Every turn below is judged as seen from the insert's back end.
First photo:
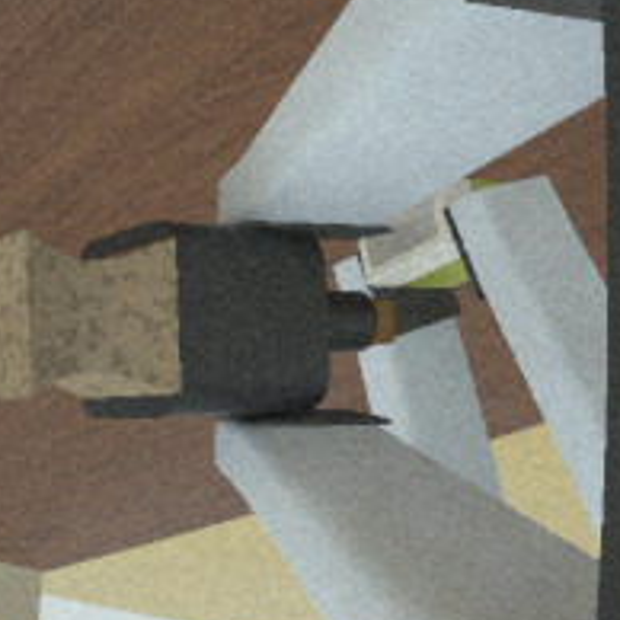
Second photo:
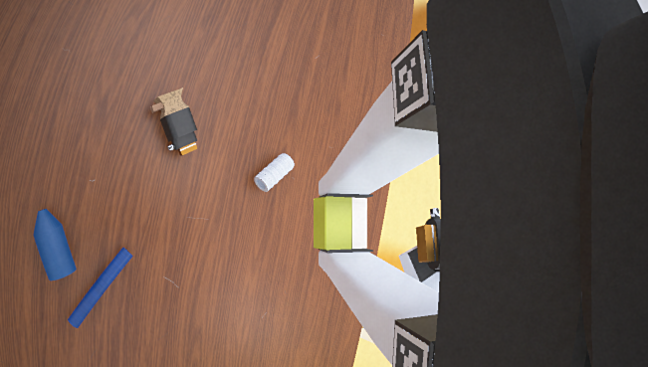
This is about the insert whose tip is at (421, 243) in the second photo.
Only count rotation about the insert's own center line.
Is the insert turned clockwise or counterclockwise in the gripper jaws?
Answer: counterclockwise
